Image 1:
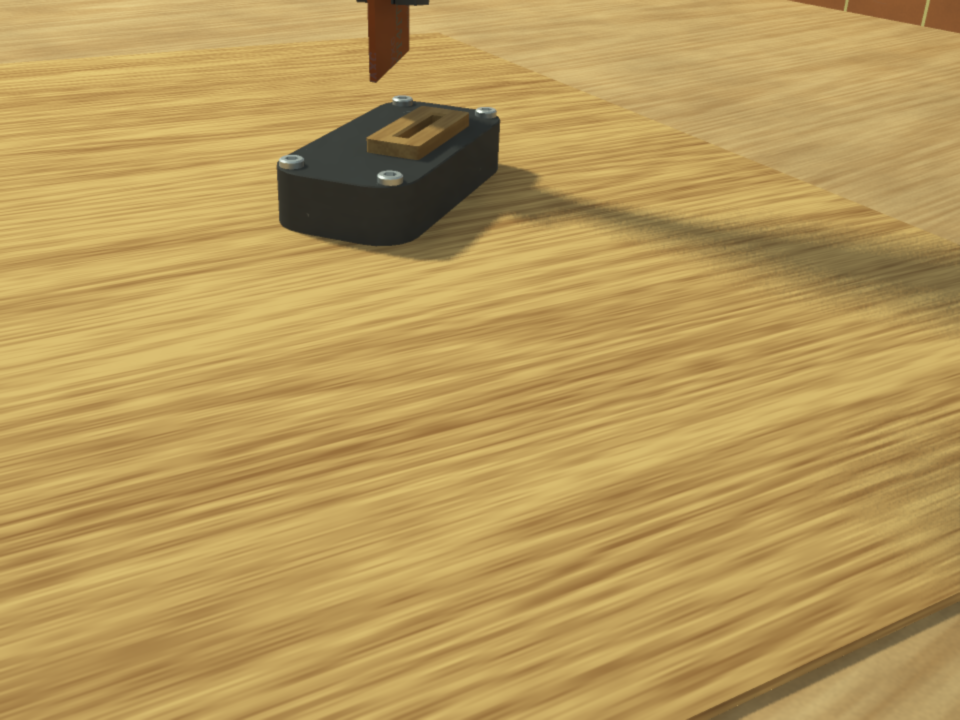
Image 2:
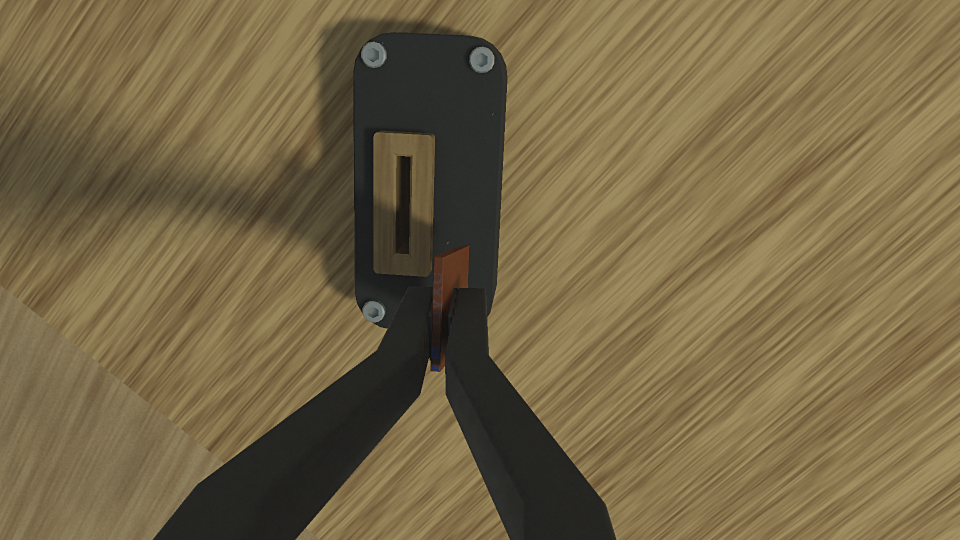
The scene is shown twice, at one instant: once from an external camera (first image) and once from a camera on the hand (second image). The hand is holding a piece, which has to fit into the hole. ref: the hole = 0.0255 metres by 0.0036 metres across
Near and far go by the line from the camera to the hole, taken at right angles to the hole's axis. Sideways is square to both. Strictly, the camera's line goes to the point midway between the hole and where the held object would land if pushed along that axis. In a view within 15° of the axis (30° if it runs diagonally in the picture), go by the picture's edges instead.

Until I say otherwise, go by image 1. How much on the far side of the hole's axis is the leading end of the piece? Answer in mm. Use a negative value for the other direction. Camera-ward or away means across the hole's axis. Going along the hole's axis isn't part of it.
24.3
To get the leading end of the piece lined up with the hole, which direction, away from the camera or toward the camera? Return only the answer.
toward
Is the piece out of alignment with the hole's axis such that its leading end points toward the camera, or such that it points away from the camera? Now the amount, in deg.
11° away
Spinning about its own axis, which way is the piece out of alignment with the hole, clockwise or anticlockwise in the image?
It's out anticlockwise.
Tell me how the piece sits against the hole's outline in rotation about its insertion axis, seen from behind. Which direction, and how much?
Counterclockwise, 2 degrees
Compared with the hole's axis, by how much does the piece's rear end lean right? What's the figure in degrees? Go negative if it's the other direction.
-1
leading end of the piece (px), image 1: (390, 66)
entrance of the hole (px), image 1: (420, 124)
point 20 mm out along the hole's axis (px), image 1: (421, 48)
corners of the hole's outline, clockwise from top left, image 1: (394, 135), (432, 112), (444, 114), (407, 137)
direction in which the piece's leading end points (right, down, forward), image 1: [-0.04, 0.77, 0.63]
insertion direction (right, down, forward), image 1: [-0.04, 0.88, 0.47]
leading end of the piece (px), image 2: (463, 293)
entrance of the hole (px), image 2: (402, 206)
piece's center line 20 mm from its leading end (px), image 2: (447, 305)
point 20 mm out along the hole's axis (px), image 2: (385, 224)
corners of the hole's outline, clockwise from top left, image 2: (395, 156), (410, 156), (408, 254), (394, 254)
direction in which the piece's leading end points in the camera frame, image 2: [0.15, -0.11, 0.98]
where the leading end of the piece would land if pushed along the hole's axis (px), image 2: (467, 281)
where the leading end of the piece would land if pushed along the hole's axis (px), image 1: (390, 100)
